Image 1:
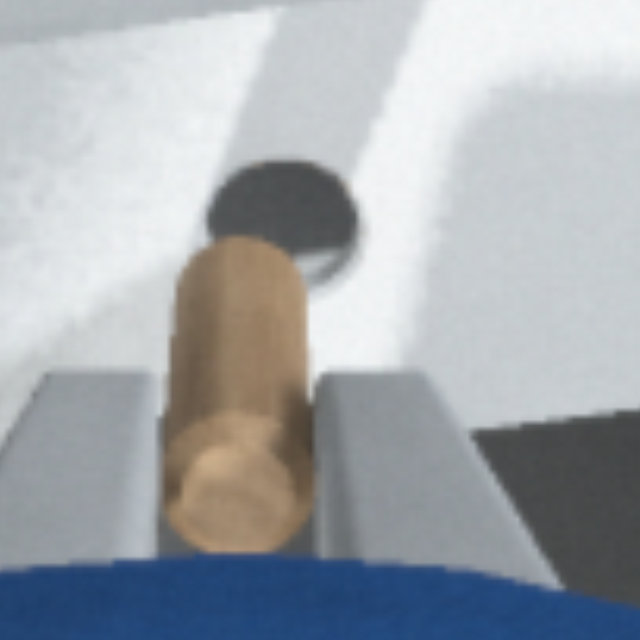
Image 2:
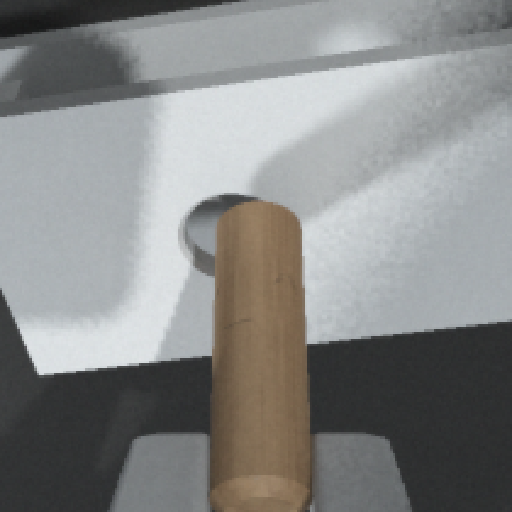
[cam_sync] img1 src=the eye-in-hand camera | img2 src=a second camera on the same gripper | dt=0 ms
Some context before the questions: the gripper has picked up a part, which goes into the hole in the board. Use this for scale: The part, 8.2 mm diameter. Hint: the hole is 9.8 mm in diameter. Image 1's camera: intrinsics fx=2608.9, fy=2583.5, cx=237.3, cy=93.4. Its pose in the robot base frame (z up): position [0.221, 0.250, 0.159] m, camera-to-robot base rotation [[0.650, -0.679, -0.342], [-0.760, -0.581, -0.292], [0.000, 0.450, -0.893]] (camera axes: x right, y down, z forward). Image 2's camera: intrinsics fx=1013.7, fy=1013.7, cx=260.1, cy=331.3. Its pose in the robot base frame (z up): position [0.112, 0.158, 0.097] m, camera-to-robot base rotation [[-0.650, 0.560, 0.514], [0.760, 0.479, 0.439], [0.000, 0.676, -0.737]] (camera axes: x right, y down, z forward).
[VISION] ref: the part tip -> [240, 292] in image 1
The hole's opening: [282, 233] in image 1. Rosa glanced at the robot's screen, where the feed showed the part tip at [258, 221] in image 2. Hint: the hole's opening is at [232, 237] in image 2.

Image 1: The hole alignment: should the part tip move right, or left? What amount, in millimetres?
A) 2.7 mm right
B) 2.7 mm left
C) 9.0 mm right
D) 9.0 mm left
A
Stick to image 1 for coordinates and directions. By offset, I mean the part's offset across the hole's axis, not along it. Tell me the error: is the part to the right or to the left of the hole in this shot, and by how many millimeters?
To the left, 2.7 millimeters
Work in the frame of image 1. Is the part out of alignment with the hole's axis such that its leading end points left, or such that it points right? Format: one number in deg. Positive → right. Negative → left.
0
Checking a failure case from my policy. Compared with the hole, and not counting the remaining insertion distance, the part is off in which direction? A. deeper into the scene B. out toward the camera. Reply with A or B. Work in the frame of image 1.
A
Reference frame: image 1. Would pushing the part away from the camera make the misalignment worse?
Yes
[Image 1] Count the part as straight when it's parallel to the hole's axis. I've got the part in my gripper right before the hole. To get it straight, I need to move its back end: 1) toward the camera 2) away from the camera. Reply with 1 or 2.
2
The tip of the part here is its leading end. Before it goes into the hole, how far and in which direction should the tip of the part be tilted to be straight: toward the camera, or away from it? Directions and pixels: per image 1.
11° toward the camera
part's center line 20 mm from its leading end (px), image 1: [238, 414]
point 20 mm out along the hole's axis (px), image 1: [287, 410]
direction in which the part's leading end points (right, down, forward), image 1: [0.01, -0.27, 0.96]
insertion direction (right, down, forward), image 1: [0.00, -0.45, 0.89]
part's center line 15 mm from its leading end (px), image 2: [259, 349]
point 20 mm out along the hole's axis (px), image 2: [227, 380]
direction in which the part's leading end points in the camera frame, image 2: [-0.01, -0.81, 0.59]
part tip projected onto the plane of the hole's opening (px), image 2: [258, 210]
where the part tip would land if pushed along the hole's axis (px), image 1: [240, 278]
